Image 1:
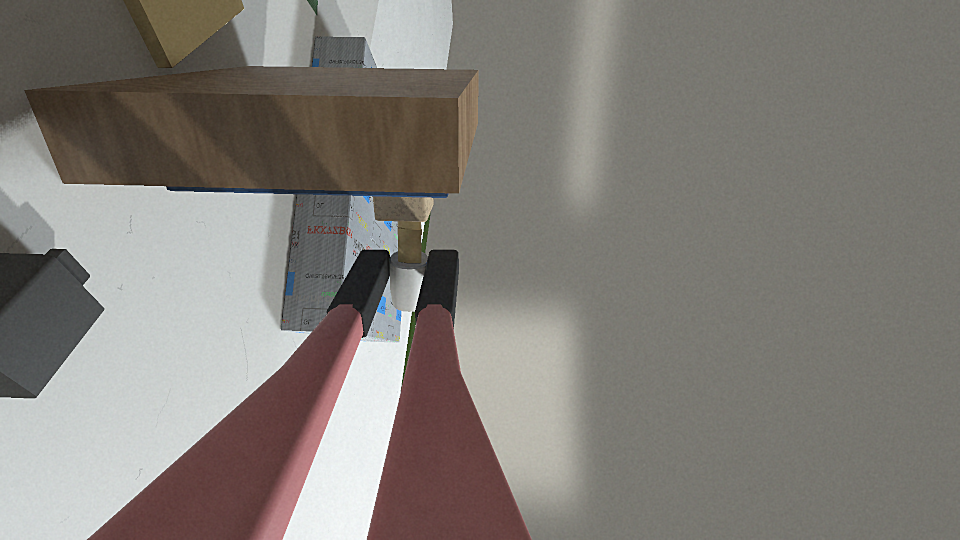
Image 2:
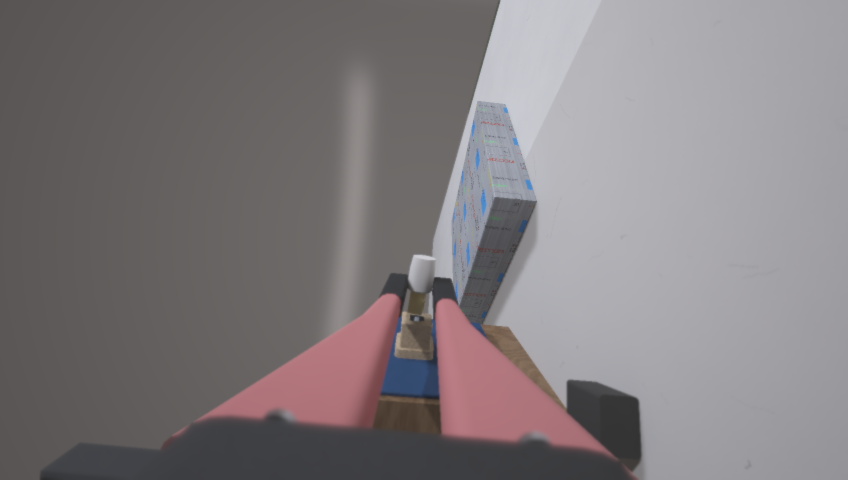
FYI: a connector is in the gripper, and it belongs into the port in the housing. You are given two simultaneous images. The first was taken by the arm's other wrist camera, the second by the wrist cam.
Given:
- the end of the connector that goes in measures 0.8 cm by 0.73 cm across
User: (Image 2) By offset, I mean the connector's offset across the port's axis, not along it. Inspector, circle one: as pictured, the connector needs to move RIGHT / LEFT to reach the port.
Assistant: Right
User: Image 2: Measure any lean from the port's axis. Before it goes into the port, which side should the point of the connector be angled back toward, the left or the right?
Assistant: It should be angled back toward the right.
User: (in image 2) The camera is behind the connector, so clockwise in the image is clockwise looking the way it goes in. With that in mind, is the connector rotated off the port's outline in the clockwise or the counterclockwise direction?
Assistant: It's rotated off in the clockwise direction.
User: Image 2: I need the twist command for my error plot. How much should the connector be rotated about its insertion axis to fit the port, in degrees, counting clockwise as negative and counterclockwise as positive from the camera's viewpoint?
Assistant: 11°
